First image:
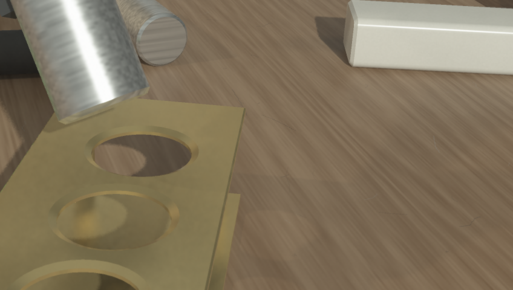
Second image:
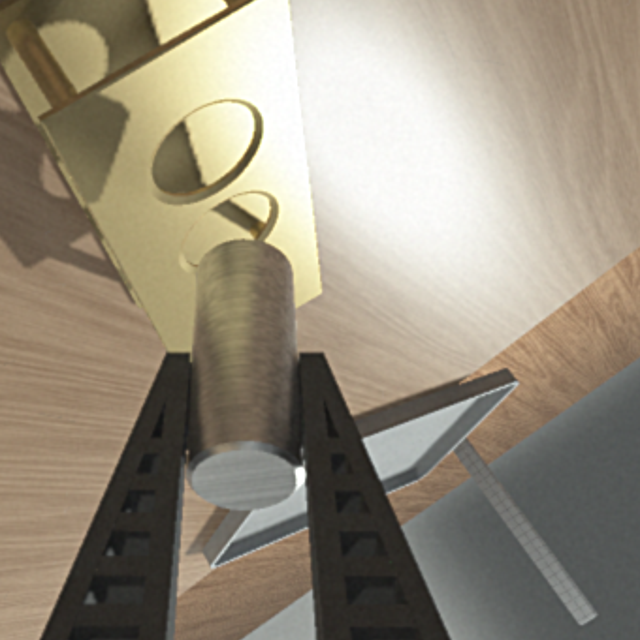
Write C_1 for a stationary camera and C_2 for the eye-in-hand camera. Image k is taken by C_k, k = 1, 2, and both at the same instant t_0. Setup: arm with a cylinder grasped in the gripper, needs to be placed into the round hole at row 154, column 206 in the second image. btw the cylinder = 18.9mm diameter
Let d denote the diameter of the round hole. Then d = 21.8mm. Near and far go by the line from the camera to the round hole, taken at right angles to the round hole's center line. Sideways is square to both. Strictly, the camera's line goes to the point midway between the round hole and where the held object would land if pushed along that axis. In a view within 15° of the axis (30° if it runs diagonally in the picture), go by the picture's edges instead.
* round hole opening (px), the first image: (141, 149)
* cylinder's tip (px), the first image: (106, 108)
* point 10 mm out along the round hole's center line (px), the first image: (142, 108)
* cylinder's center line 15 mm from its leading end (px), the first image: (78, 36)
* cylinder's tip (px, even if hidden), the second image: (244, 273)
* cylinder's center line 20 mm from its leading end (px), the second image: (244, 348)
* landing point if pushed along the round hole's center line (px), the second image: (203, 213)
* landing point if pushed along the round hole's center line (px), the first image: (107, 183)

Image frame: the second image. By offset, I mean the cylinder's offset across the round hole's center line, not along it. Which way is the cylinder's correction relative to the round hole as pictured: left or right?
Right

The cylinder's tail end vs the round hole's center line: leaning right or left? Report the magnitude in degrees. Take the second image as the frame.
22° left

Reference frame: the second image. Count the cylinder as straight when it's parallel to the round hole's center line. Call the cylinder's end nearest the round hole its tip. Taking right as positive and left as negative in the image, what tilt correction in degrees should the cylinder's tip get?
-22°

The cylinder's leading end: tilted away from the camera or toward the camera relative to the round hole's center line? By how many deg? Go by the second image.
26° away

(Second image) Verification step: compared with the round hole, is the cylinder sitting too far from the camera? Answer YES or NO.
YES

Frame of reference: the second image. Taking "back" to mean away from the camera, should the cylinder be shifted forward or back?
forward

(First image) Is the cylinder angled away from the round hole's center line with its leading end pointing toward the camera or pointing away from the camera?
toward

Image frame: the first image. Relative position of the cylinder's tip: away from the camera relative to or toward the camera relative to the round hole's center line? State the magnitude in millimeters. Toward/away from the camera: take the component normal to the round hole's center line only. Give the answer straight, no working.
14.9 mm toward

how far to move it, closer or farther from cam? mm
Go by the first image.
farther, 14.9 mm
